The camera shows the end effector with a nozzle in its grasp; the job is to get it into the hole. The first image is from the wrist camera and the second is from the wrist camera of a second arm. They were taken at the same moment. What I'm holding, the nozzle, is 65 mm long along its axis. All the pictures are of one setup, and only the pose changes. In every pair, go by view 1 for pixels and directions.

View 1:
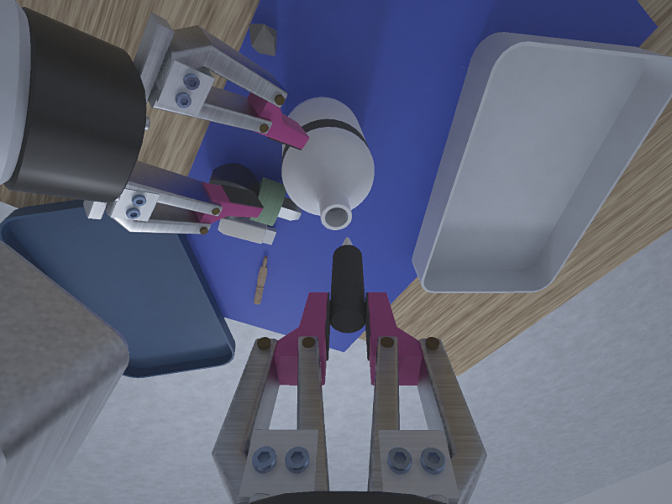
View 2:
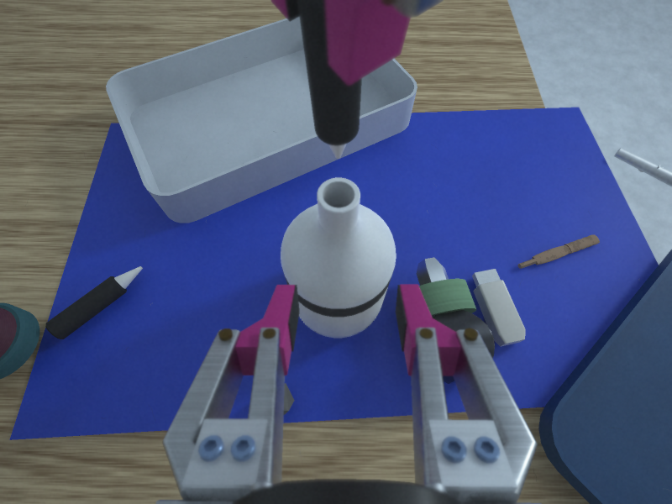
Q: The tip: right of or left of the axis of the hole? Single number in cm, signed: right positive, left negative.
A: 0.37

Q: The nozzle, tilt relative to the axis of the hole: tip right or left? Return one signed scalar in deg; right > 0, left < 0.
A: 6

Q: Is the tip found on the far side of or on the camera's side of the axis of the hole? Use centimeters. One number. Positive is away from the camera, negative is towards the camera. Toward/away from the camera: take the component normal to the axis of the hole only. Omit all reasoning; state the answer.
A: 0.33

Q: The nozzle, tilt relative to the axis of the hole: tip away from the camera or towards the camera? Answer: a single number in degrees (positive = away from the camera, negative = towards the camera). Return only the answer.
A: 8
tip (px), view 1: (347, 238)

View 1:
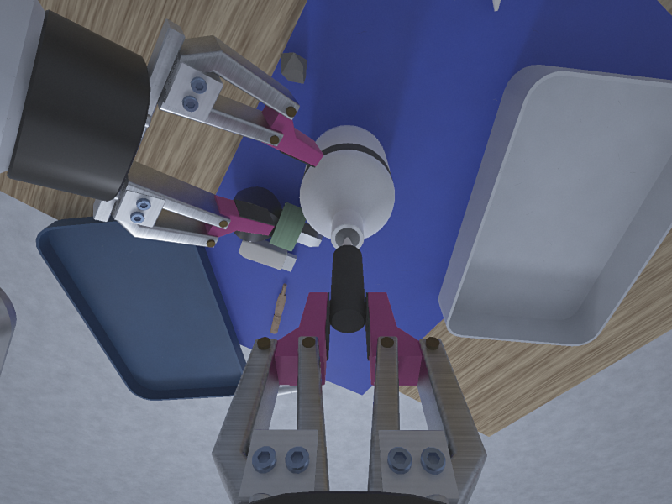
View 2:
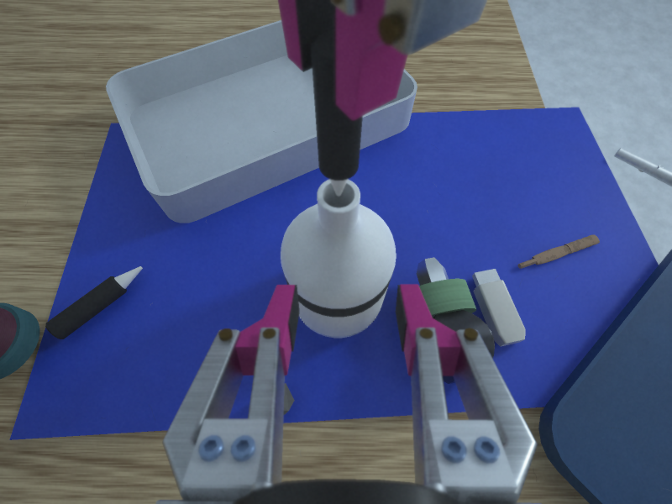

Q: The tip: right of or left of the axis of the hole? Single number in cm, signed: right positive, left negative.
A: 0.00

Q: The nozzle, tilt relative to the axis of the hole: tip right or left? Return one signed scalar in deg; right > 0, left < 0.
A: 0

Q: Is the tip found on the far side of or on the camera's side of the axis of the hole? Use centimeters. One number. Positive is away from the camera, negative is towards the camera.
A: 0.00

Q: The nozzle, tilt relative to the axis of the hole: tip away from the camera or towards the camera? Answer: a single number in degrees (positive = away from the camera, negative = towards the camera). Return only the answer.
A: 0
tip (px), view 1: (347, 238)

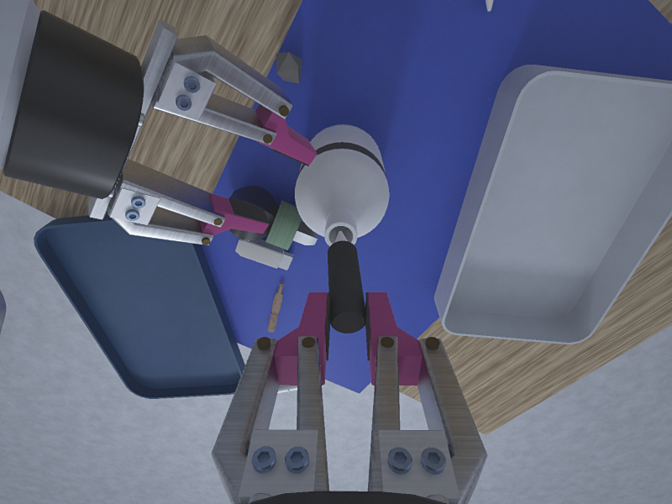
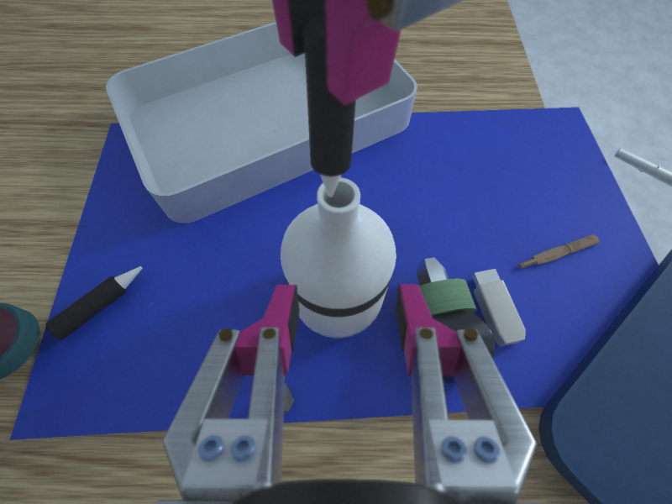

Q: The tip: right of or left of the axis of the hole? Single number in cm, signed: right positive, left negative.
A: -0.03

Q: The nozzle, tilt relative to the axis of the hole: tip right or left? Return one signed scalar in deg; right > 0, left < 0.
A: -4

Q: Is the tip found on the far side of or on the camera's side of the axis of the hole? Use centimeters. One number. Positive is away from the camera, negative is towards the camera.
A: -0.42

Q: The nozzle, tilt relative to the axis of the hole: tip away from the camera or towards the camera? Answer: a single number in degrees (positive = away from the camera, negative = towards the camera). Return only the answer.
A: -4
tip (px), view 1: (340, 232)

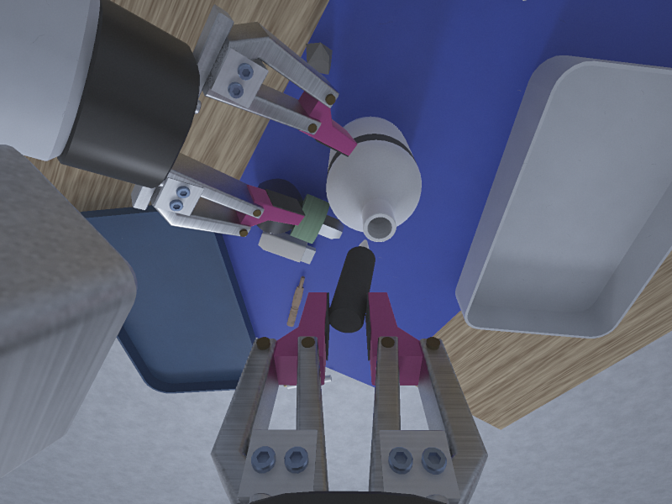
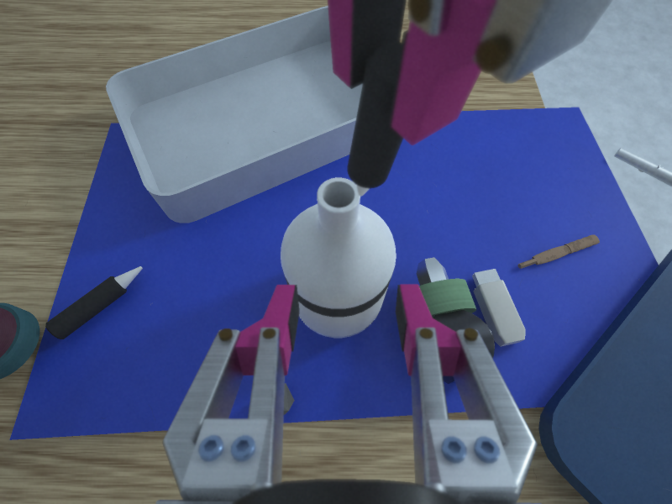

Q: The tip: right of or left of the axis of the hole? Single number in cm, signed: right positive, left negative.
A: -0.86

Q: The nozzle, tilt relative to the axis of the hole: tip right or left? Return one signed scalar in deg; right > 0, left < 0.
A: 9

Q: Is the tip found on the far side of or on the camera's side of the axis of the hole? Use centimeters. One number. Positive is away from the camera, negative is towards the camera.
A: 0.42

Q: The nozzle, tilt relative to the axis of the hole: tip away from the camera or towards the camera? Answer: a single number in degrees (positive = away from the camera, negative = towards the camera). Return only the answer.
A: 3
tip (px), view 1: (365, 241)

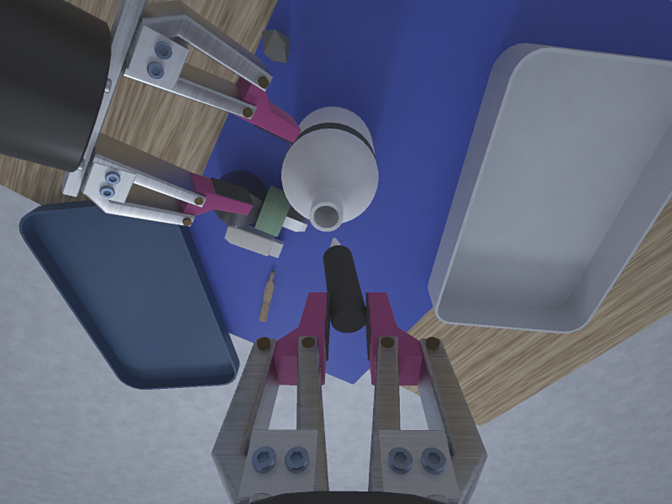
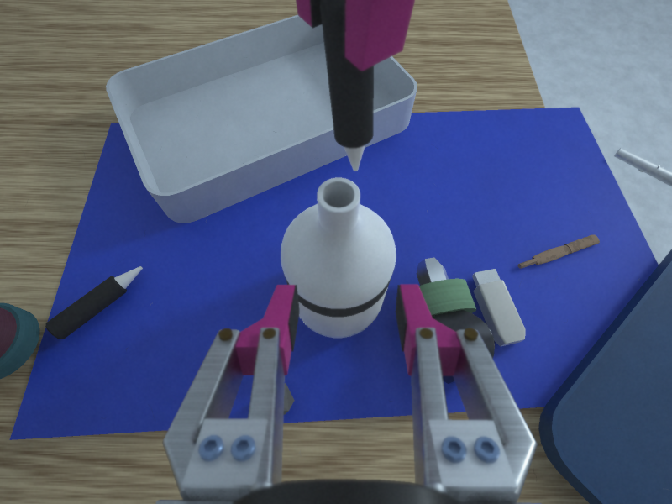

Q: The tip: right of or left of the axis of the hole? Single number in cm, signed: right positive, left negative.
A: 0.53

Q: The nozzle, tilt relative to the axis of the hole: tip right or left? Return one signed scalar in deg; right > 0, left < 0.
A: -7

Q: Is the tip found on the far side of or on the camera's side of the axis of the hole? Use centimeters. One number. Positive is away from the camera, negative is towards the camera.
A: 1.14

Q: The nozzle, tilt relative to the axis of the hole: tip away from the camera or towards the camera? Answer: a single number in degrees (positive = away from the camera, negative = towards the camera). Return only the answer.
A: 1
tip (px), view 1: (334, 239)

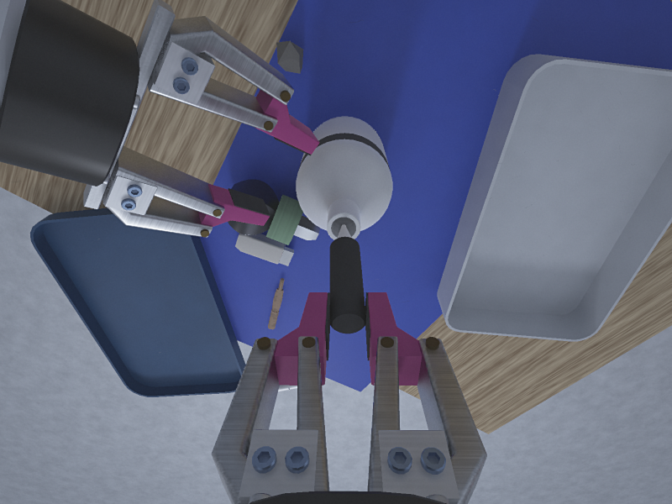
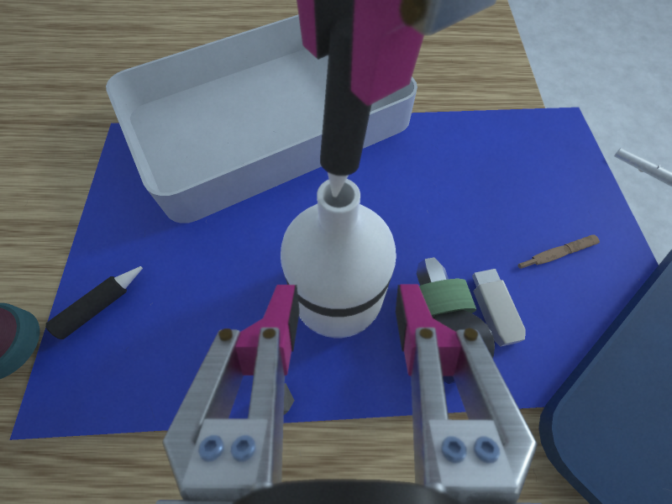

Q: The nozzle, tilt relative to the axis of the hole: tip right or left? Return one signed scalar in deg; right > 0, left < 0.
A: -2

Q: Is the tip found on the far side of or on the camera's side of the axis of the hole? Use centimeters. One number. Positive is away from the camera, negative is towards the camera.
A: -0.19

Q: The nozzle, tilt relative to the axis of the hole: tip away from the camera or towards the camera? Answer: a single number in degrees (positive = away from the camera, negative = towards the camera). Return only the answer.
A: -9
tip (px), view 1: (343, 226)
